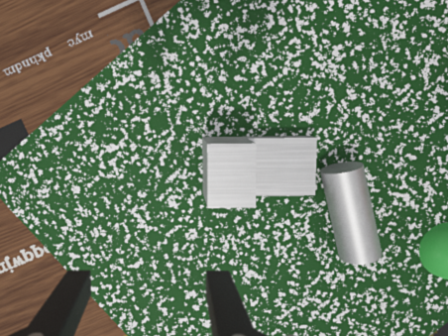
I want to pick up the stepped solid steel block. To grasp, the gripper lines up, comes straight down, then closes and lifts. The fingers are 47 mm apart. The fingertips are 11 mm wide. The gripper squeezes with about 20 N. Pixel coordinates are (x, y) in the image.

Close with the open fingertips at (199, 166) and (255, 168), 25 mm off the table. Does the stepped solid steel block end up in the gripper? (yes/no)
yes
